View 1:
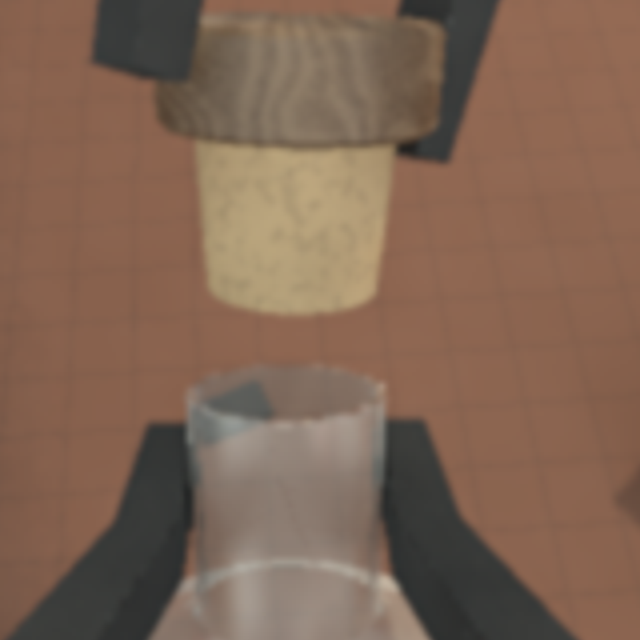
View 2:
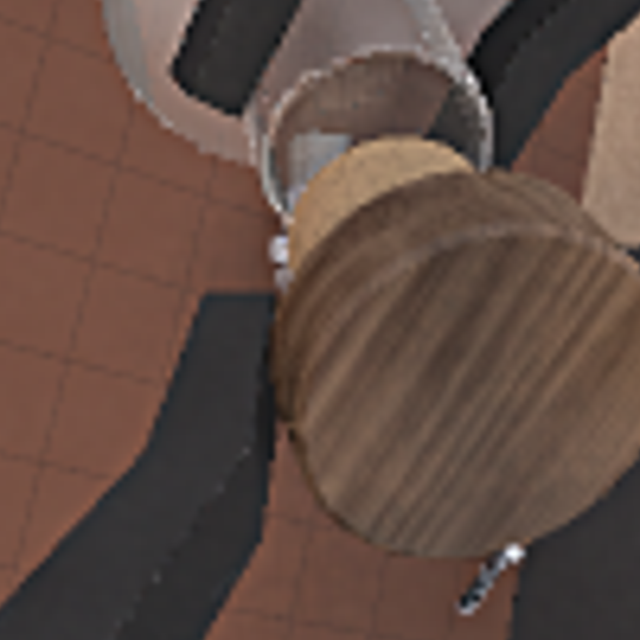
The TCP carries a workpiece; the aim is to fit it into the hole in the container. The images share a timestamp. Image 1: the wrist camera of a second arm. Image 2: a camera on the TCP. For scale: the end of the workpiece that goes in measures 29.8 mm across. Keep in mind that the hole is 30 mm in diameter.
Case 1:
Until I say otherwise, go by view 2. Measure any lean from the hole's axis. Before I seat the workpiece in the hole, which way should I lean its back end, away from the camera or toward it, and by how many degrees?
Away from the camera, by 6 degrees.
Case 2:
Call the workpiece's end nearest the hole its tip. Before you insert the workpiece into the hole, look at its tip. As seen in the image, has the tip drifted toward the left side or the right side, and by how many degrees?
The left side, 5 degrees
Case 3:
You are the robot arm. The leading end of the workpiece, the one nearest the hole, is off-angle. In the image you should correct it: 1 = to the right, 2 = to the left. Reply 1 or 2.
1
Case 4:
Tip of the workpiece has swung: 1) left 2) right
1
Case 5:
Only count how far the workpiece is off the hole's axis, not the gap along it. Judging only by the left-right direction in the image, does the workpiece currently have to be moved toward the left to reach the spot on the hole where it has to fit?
No
